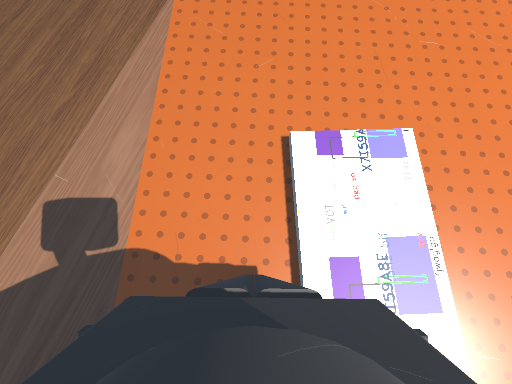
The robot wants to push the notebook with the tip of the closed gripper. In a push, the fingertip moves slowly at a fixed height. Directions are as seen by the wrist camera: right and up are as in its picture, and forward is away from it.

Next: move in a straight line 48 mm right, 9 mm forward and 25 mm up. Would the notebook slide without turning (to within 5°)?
Yes.
